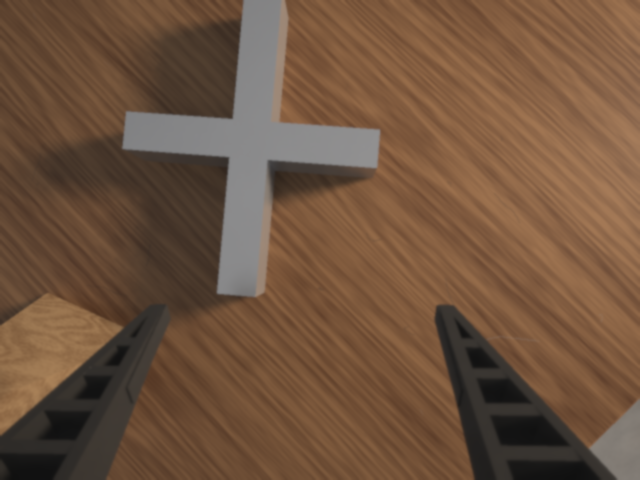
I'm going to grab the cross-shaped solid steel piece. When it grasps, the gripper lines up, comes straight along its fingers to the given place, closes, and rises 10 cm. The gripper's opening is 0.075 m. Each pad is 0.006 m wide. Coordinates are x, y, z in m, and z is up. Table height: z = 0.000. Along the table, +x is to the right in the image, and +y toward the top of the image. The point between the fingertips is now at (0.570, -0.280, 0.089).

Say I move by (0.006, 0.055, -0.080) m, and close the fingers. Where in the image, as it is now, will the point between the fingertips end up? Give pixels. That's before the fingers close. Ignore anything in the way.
(326, 172)

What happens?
A finger hits the cross-shaped solid steel piece on the way in.

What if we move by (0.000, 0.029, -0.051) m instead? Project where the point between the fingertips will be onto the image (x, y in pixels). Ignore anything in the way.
(310, 221)

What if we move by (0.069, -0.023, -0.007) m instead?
(541, 388)

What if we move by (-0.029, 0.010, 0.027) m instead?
(162, 279)
